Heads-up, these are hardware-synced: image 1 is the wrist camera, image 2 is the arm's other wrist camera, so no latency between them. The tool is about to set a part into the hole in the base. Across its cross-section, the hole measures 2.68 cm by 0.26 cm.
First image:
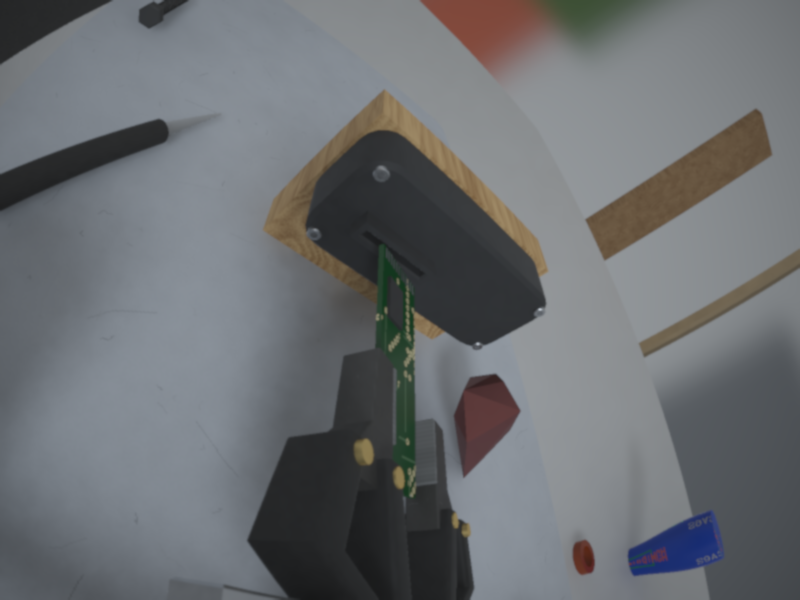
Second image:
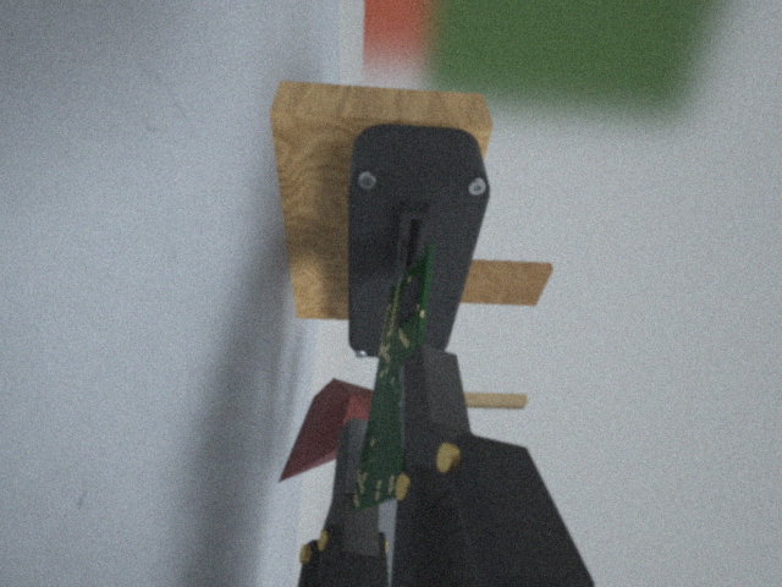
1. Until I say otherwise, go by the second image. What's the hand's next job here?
Tilt the part's tail end 9 degrees to the right and 6 degrees toward the viewer, pivoting on its tip. Twist it 23 degrees anticlockwise, as seen from its tail end. Shift the part 1.4 mm toward the viewer. Then guide it straight in.
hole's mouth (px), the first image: (394, 256)
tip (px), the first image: (398, 267)
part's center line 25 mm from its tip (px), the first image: (397, 337)
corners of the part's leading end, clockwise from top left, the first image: (379, 244), (384, 243), (414, 287), (409, 288)
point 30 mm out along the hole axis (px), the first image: (394, 328)
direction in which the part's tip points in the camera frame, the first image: [0.01, -0.85, 0.52]
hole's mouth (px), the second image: (411, 253)
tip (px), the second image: (411, 265)
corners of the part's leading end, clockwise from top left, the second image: (430, 242), (434, 244), (395, 286), (391, 284)
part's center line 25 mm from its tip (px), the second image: (401, 334)
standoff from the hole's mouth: 4.2 mm
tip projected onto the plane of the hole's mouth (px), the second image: (411, 256)
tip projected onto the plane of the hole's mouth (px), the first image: (398, 258)
